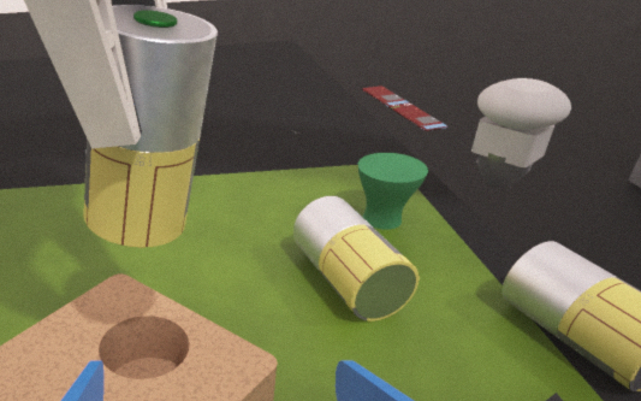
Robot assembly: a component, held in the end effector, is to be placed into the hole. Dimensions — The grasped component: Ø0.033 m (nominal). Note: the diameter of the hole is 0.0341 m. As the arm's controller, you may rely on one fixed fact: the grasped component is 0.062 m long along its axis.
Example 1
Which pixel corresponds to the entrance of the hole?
[144, 345]
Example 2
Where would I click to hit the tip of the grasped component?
[134, 218]
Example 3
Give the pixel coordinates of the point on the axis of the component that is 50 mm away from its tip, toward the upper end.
[150, 63]
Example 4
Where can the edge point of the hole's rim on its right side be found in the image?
[188, 341]
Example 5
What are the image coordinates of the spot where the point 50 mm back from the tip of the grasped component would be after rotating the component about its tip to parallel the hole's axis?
[120, 61]
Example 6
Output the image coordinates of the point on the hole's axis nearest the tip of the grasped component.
[132, 223]
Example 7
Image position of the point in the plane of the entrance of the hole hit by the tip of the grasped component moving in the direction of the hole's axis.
[146, 340]
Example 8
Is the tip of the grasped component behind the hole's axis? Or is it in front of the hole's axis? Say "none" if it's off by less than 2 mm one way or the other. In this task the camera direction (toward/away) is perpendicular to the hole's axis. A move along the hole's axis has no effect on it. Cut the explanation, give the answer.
behind
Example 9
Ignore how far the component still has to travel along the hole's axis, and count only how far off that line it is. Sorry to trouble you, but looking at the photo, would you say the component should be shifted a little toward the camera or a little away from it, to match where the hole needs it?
toward
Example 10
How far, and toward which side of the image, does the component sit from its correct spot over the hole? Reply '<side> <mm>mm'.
right 0.9mm
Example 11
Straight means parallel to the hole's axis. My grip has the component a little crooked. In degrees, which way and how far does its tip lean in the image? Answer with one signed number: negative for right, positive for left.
9°
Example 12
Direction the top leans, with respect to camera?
Toward the camera.
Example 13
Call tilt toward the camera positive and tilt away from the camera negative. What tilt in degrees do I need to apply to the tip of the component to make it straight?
+2°
